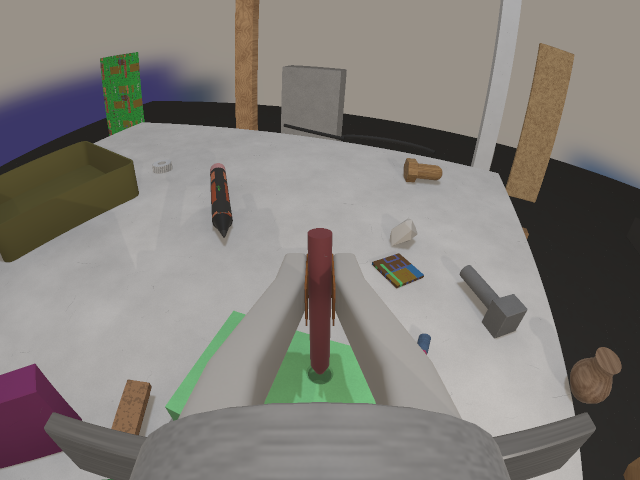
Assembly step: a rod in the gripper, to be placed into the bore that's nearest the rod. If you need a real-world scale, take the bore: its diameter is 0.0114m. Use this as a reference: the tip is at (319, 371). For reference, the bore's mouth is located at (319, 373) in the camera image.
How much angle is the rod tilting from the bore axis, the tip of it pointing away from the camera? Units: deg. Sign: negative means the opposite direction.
-7
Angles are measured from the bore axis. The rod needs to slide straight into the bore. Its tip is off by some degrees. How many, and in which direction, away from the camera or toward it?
7 degrees, toward the camera.
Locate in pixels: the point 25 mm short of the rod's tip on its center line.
(319, 333)
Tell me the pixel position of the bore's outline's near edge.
(318, 382)
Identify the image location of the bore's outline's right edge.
(331, 374)
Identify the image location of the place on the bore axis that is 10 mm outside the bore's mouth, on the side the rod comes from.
(321, 361)
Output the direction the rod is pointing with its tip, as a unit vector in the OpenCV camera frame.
[0.00, 0.90, 0.45]
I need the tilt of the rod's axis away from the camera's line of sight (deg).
41
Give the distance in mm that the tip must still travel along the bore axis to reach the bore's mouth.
1 mm
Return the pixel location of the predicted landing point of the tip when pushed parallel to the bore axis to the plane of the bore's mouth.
(319, 372)
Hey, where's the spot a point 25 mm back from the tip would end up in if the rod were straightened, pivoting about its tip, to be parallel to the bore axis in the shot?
(323, 338)
